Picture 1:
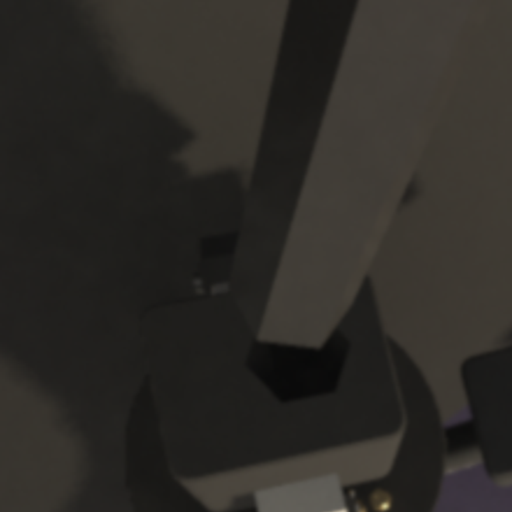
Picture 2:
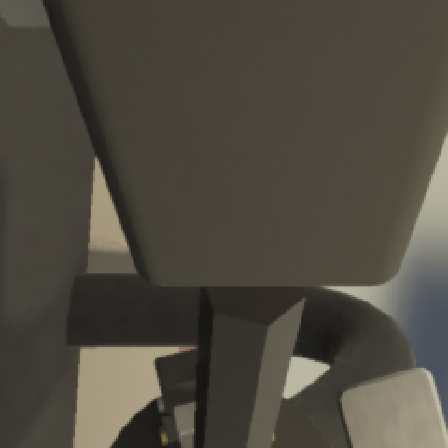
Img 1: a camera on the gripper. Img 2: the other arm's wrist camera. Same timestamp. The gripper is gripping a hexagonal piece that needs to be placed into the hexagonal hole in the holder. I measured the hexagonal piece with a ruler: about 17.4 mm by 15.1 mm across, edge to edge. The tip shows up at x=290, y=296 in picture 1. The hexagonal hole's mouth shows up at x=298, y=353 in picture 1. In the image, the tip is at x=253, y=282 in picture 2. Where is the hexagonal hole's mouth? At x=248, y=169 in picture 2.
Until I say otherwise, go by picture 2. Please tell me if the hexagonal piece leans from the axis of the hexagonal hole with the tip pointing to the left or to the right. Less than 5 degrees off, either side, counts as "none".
Right
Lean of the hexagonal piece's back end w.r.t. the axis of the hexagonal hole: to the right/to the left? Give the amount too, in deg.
6 degrees left
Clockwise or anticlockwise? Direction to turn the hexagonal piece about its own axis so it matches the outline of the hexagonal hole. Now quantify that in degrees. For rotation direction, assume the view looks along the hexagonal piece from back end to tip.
15 degrees anticlockwise
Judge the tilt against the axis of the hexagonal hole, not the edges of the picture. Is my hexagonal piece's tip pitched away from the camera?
Yes.
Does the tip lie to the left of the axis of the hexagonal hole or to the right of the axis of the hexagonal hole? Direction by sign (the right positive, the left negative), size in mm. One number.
0
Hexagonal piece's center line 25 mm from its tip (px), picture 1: x=322, y=202
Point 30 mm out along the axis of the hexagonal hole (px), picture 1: x=291, y=297
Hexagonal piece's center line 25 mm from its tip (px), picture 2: x=241, y=367
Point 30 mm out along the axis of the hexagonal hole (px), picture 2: x=253, y=280
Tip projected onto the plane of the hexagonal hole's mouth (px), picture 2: x=248, y=169
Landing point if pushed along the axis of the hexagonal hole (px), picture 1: x=298, y=353
